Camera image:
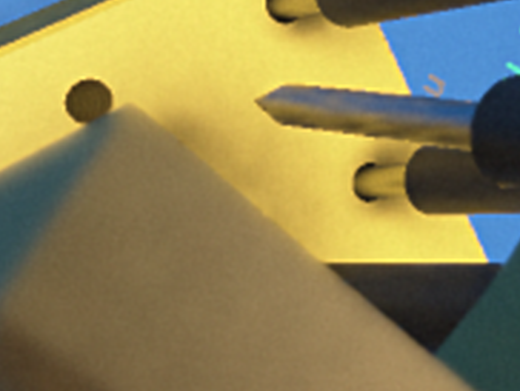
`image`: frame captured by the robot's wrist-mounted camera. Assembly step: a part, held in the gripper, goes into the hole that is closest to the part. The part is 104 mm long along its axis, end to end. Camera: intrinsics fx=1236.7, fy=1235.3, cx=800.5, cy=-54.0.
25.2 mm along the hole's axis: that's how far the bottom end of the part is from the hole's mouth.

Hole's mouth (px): (89, 101)
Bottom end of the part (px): (257, 100)
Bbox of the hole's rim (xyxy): [64, 78, 113, 124]
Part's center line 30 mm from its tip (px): (431, 121)
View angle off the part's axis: 28°
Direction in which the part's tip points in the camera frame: [-0.78, 0.02, 0.62]
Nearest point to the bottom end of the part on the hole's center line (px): (207, 83)
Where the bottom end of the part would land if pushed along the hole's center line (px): (137, 116)
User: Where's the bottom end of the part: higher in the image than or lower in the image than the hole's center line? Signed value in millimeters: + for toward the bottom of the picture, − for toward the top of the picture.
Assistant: 2
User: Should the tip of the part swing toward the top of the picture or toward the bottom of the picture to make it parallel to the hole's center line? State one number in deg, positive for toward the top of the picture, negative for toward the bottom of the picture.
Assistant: -7
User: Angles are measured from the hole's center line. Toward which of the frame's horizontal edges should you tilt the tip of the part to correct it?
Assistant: Toward the bottom edge
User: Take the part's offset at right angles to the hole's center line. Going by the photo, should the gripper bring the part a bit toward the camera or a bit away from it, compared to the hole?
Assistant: A bit toward the camera, 5 mm.
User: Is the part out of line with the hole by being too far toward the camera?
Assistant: No
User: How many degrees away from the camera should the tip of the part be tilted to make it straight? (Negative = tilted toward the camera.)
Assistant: -3°
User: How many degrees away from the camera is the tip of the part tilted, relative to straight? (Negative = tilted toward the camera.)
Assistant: 3°
